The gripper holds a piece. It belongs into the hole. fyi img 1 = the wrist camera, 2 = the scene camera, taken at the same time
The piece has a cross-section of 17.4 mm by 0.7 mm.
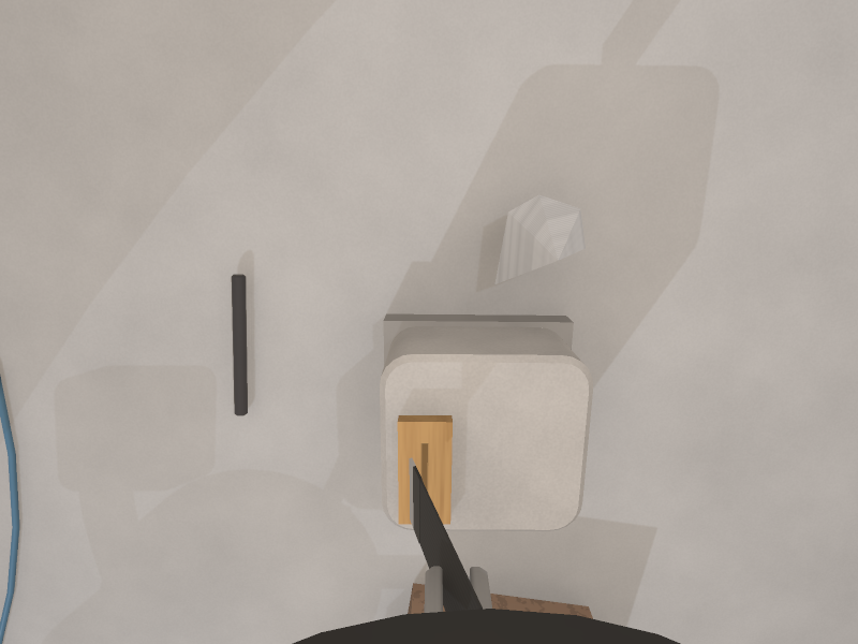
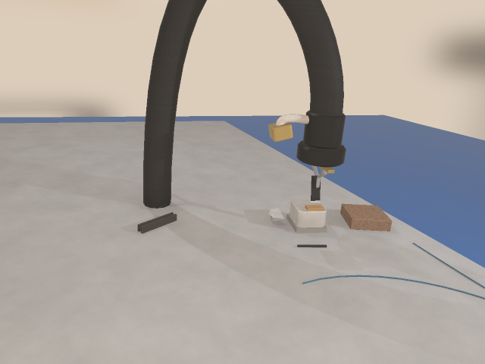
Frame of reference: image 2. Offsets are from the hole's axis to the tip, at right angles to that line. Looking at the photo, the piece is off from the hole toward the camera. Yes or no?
Yes

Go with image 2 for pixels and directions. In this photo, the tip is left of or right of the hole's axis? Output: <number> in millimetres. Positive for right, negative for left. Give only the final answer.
0

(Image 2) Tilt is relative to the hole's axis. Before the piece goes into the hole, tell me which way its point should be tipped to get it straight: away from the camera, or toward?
Away

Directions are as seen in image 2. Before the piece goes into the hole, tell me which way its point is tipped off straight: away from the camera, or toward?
Toward

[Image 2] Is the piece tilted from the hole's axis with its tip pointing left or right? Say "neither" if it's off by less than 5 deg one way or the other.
Right

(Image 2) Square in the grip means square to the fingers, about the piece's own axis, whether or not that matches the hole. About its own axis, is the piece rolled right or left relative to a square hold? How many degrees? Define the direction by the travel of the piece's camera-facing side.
0 deg
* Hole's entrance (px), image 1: [424, 474]
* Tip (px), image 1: [410, 488]
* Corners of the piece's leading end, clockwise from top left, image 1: [409, 458], [412, 457], [412, 518], [409, 518]
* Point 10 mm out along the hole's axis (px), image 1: [424, 495]
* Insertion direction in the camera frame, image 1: [0.00, -0.25, 0.97]
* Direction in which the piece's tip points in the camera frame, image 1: [-0.28, -0.24, 0.93]
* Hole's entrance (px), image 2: [314, 206]
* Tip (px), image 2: [315, 202]
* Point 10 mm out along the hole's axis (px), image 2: [315, 201]
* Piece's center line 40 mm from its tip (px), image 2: [315, 180]
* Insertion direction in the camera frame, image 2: [-0.07, 0.94, 0.32]
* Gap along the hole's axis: 9 mm
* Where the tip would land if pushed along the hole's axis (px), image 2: [314, 207]
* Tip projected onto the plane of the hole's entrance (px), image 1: [412, 470]

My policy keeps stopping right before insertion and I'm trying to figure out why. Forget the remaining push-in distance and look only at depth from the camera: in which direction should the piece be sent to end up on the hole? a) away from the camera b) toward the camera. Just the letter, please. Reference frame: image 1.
a

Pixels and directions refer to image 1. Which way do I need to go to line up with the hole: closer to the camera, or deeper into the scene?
Deeper into the scene.
